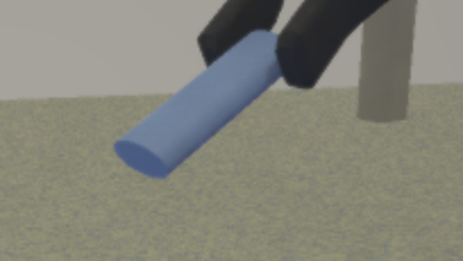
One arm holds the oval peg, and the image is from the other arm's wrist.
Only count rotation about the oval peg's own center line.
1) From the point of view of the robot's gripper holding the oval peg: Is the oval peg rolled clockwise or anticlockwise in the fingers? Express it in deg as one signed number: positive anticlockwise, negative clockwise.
14

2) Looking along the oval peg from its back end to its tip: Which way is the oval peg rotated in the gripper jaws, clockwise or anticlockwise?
Anticlockwise

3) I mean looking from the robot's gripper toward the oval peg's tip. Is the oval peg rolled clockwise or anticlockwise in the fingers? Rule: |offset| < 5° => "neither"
Anticlockwise

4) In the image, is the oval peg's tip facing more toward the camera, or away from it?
Toward

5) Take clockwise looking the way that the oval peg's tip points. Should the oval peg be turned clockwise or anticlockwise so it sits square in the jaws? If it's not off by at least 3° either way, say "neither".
Clockwise
